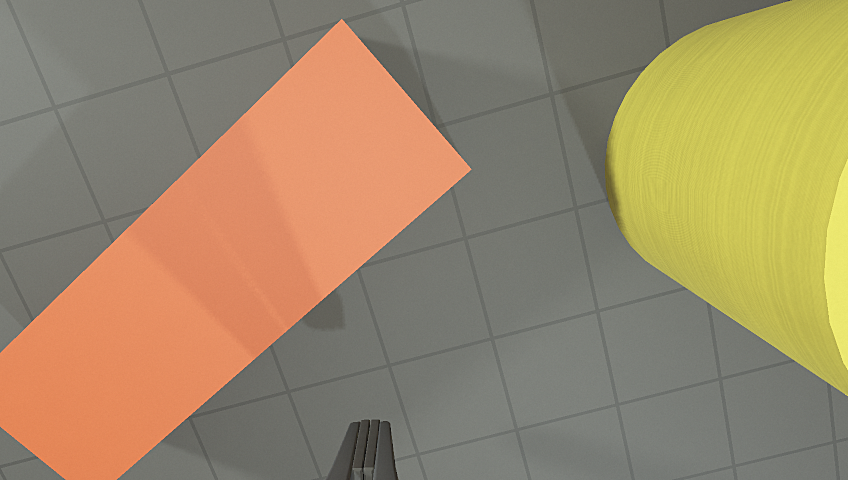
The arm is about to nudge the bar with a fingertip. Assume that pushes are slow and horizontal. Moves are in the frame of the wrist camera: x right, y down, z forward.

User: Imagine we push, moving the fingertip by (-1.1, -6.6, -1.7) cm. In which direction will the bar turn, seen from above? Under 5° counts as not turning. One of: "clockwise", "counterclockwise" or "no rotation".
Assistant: counterclockwise

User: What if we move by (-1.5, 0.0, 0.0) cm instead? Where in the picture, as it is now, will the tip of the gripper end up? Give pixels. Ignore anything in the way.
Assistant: (314, 433)

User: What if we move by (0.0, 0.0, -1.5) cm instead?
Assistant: (364, 457)

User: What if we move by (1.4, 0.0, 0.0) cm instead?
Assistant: (423, 432)
